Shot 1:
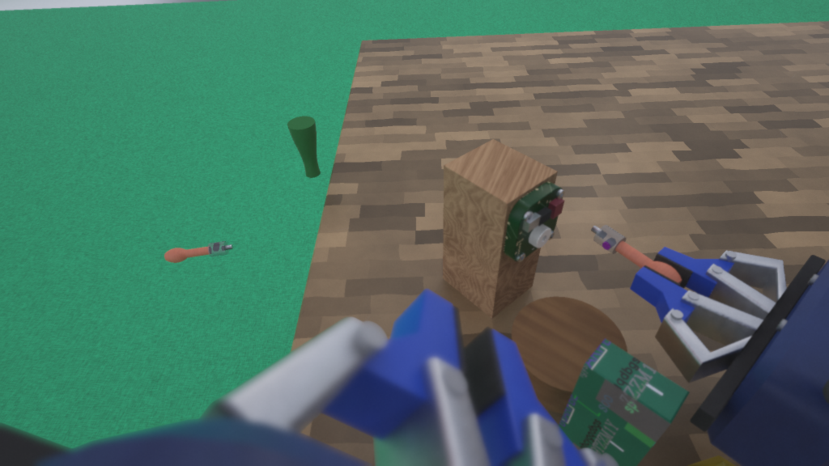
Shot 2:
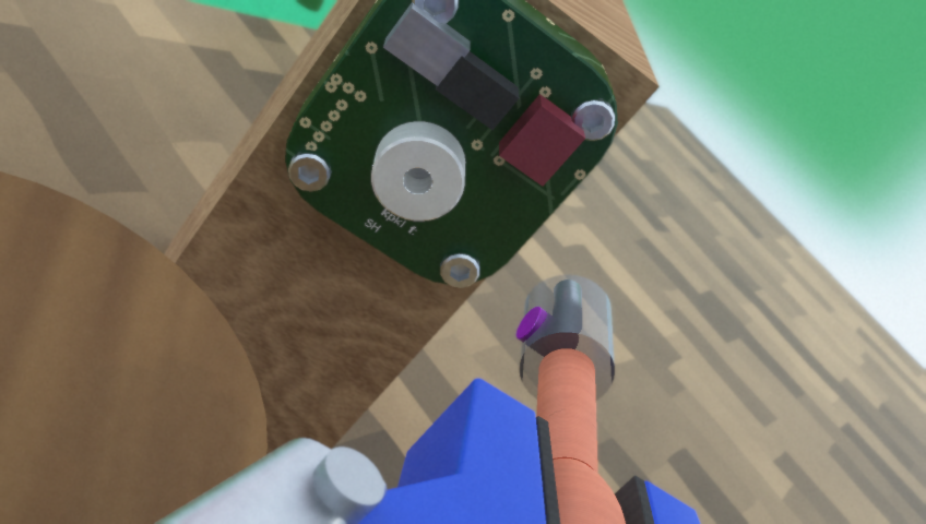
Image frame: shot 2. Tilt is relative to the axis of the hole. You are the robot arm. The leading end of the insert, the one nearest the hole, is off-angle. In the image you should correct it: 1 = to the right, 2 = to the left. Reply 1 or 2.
2
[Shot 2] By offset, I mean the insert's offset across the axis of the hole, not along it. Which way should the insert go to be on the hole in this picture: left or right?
left
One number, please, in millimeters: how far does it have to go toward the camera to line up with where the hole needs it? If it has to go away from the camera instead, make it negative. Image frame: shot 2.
+7.9 mm
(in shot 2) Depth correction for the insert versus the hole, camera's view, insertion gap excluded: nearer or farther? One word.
nearer
